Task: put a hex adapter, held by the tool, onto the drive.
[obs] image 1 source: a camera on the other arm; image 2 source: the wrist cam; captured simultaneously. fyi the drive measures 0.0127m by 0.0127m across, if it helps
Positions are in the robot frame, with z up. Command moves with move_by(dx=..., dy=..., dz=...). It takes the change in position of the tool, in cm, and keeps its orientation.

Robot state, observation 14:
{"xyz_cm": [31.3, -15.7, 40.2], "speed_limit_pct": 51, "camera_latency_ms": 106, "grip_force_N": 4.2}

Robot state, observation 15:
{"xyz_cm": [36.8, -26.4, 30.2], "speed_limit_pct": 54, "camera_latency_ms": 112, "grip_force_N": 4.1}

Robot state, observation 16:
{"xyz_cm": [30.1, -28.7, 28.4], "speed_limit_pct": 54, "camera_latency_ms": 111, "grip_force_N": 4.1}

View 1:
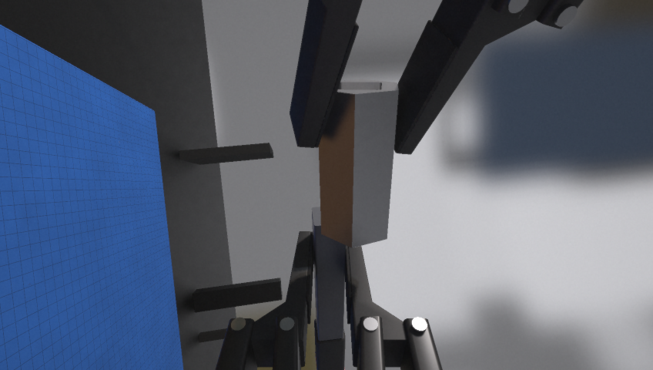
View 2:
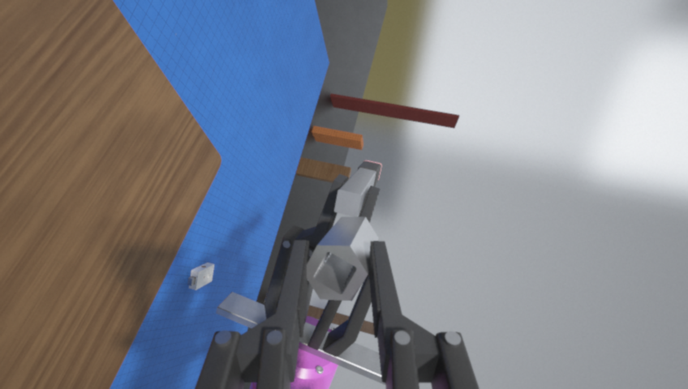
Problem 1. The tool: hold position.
move_by(dx=0.0, dy=0.0, dz=0.0)
